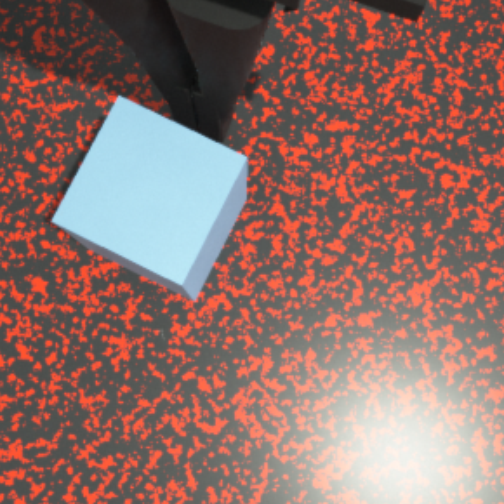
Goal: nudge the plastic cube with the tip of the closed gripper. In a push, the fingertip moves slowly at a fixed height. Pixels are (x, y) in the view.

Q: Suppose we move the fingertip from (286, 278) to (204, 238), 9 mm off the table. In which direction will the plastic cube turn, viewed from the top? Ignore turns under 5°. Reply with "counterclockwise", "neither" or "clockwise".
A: neither
